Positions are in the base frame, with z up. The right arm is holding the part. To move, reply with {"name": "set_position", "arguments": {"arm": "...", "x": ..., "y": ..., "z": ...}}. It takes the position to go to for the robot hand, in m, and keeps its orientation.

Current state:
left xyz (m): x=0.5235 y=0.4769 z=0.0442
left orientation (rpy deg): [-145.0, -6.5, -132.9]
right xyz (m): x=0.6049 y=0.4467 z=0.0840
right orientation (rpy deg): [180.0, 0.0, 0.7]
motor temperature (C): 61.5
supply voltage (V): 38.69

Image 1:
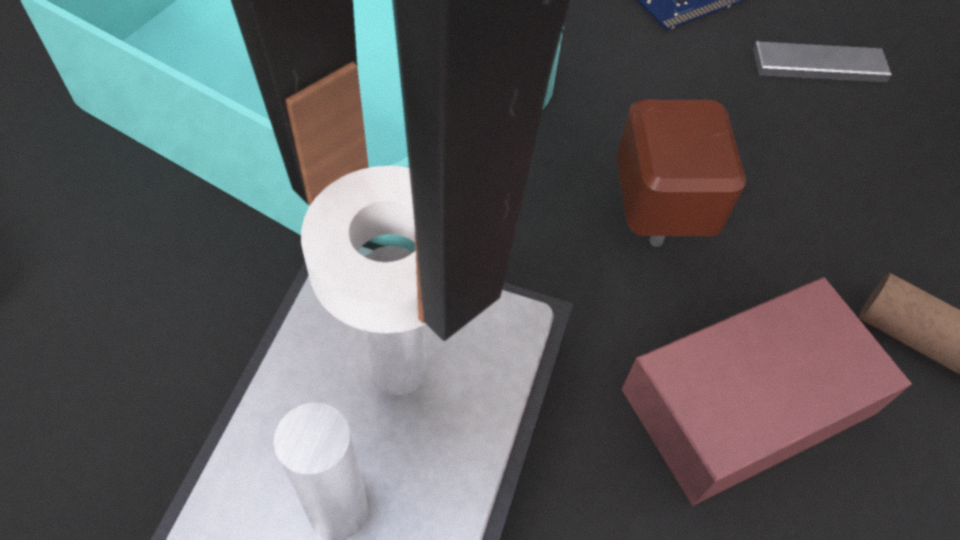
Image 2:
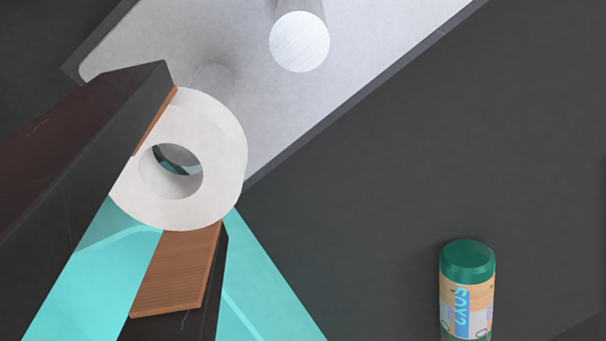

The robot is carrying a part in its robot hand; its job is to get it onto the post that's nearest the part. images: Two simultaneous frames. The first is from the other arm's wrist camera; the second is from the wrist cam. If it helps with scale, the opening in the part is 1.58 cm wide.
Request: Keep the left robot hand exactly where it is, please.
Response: {"name": "set_position", "arguments": {"arm": "left", "x": 0.5235, "y": 0.4769, "z": 0.0442}}
